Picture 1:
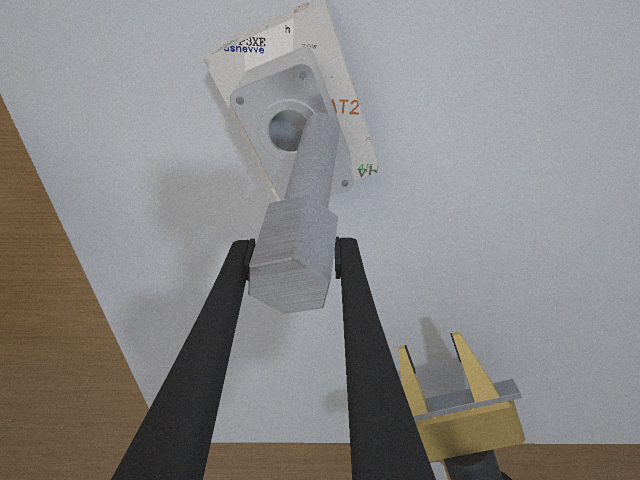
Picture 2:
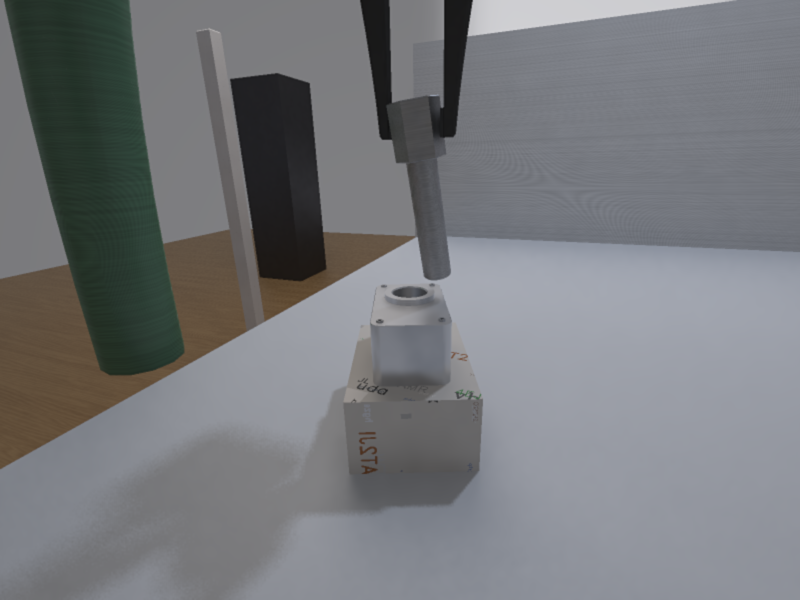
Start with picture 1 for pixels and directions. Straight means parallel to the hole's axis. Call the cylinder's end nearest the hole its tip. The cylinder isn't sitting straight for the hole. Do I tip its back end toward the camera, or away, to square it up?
Toward
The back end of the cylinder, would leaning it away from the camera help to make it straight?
No
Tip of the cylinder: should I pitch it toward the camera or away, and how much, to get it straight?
Away, 8.0°
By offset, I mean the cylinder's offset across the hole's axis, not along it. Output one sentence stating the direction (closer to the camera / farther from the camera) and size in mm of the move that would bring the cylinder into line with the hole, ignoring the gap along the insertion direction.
Move it 8 mm farther from the camera.
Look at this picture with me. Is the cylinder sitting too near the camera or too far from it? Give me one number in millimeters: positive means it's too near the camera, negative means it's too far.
+8 mm
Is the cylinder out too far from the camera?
No
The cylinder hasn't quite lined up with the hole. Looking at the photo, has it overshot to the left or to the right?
It has overshot to the right.
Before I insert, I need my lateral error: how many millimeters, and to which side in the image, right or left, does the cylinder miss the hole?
16 mm, right
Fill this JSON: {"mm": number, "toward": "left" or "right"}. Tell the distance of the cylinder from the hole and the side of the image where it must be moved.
{"mm": 16, "toward": "left"}
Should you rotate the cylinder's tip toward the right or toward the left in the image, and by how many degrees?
Toward the left, 5.3°
